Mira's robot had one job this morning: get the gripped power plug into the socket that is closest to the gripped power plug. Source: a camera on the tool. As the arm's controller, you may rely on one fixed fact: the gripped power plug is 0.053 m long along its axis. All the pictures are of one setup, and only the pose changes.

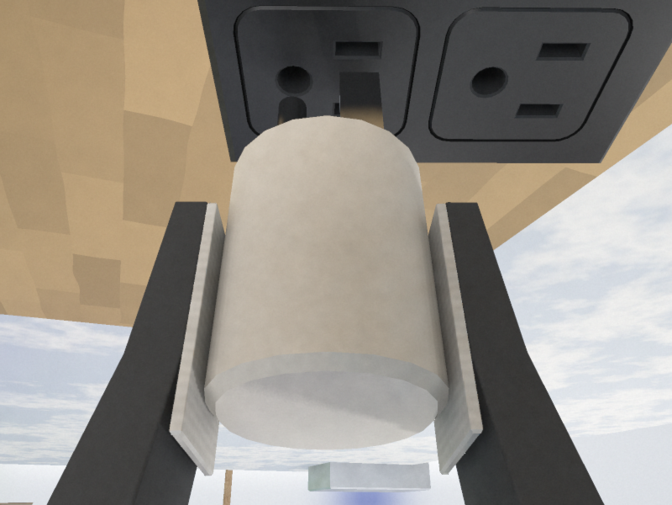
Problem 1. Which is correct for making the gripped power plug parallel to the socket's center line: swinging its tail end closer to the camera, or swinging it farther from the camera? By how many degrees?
0.0 degrees

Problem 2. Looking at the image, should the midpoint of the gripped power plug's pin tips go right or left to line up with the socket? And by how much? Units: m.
0.000 m
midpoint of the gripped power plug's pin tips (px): (327, 105)

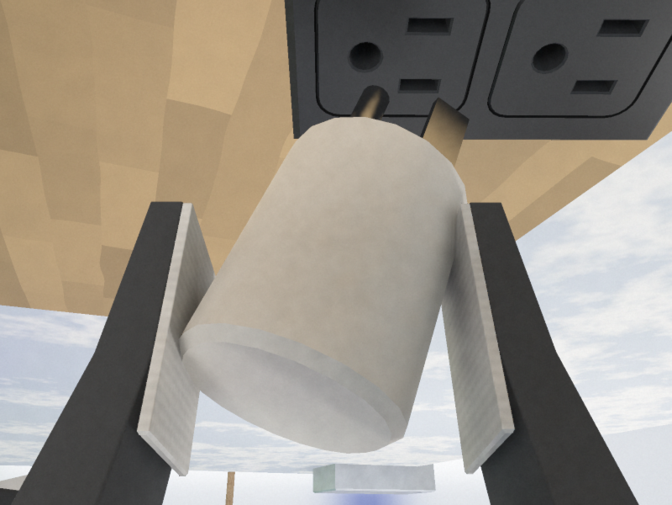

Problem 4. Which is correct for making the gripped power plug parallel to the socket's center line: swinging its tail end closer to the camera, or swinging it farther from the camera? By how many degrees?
5.0 degrees farther

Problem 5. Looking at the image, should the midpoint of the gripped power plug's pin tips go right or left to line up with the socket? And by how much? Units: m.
0.000 m
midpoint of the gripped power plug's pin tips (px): (405, 115)

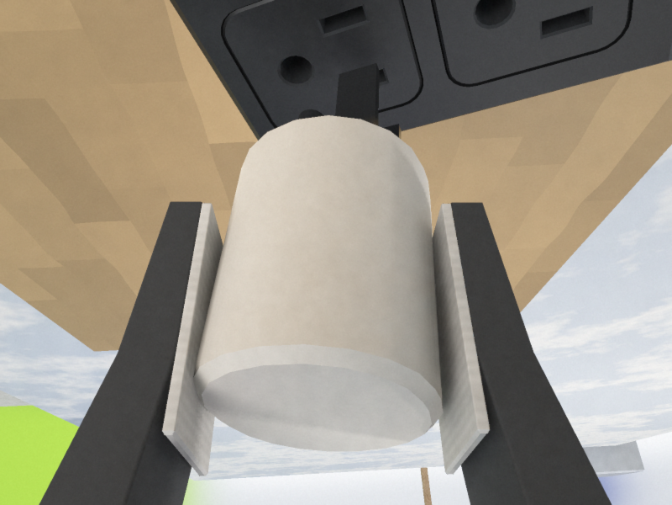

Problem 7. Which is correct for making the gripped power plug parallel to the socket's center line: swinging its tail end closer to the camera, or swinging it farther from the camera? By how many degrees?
1.5 degrees farther

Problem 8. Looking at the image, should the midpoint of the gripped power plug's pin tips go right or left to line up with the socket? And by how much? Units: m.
0.003 m left
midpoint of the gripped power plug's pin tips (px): (343, 109)

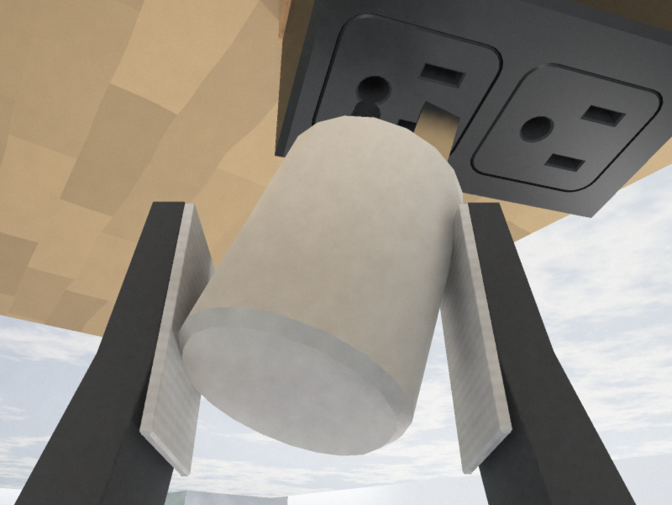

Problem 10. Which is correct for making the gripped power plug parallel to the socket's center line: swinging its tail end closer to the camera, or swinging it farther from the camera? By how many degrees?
7.5 degrees farther

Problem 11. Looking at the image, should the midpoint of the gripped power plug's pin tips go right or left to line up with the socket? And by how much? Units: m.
0.002 m right
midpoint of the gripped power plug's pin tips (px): (398, 126)

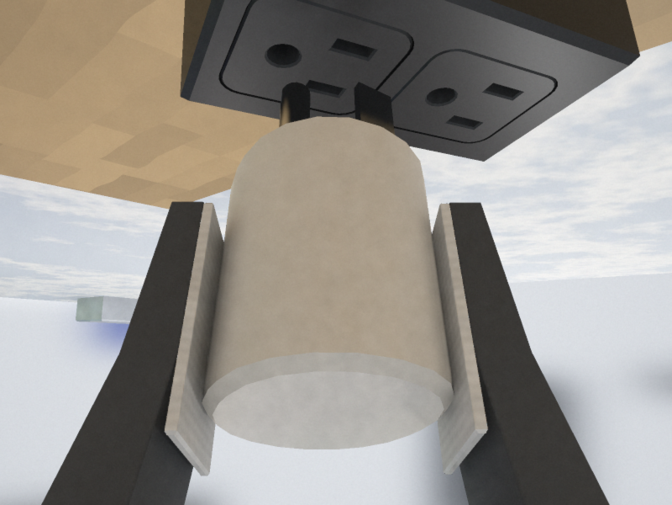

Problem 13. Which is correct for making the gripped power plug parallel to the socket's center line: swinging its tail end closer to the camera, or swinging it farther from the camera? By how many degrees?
17.4 degrees farther

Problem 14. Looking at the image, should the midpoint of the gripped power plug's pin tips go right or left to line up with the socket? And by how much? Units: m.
0.002 m left
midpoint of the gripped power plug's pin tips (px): (327, 105)

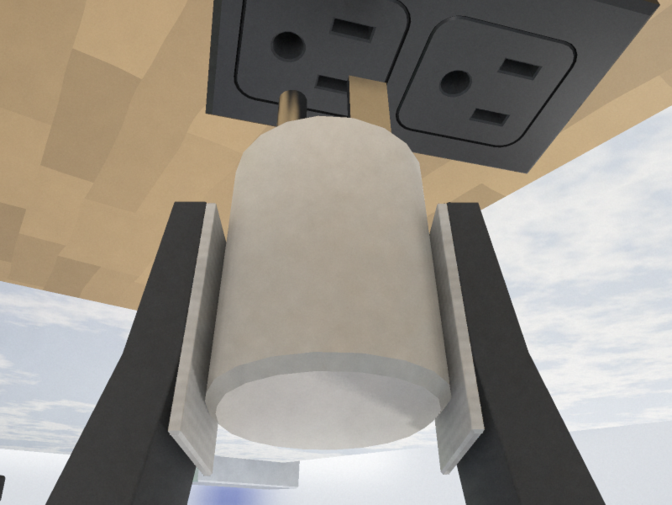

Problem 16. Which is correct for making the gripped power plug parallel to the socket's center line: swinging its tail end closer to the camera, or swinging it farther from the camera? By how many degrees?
0.0 degrees

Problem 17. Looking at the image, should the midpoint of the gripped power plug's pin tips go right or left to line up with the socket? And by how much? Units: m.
0.002 m left
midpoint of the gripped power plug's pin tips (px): (327, 105)

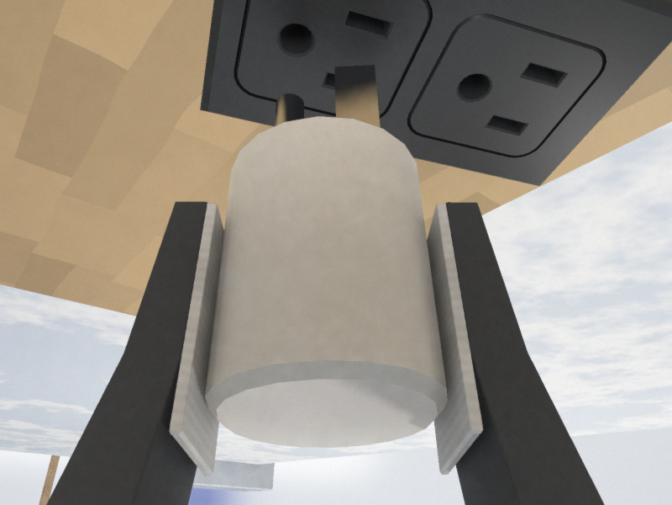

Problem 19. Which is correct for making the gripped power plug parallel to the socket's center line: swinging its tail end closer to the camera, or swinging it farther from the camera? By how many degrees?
2.0 degrees closer

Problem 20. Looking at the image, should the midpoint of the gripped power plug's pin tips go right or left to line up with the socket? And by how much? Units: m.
0.001 m right
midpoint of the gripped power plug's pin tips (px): (324, 101)

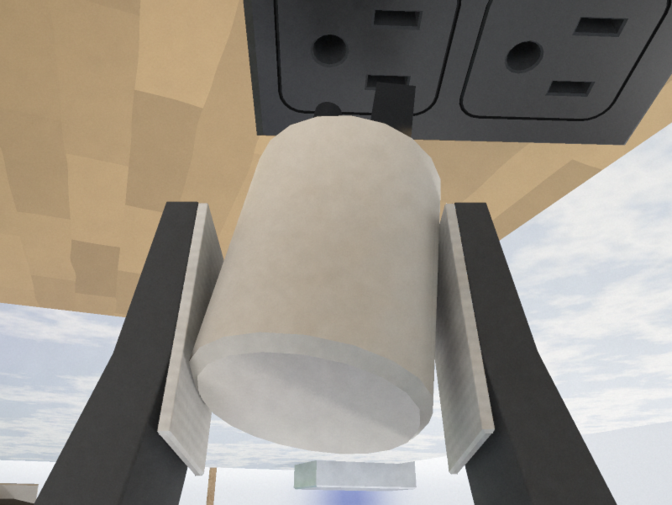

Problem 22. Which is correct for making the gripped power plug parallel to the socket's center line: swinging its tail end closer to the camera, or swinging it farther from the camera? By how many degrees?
4.1 degrees farther

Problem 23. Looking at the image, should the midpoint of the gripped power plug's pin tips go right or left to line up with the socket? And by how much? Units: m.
0.001 m right
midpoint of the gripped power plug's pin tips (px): (362, 115)
